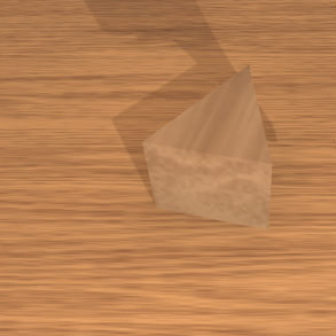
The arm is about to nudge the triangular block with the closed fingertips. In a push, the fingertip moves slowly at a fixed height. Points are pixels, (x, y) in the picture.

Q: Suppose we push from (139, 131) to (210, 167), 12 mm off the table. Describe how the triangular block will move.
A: It slides, and turns counterclockwise by about 30° (seen from above).
